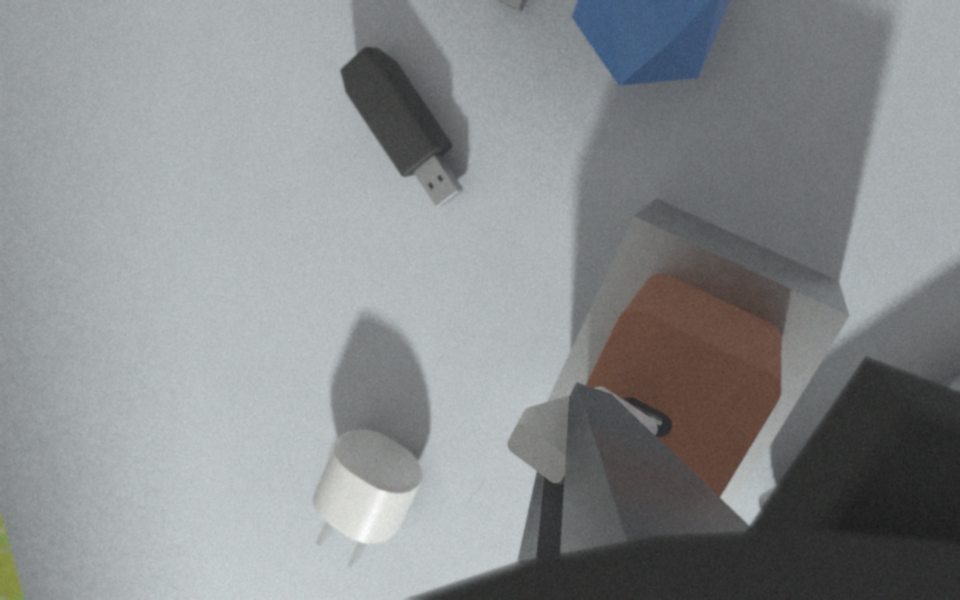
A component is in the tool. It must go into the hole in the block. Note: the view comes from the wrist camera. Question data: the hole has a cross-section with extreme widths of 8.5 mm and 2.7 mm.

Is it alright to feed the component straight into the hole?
Not yet. Tilt the component's tail end 13 degrees right and 9 degrees farther from the camera, pivoting on its tip. Move the component 2.2 mm right and 1.6 mm farther from the camera. Then slide it straight in.
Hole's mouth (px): [644, 417]
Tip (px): [633, 412]
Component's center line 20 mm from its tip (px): [594, 429]
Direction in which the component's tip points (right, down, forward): [0.49, -0.01, 0.87]
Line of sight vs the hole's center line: 24 degrees
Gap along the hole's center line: 3.9 mm
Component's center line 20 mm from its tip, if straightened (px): [611, 458]
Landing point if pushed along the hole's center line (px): [636, 405]
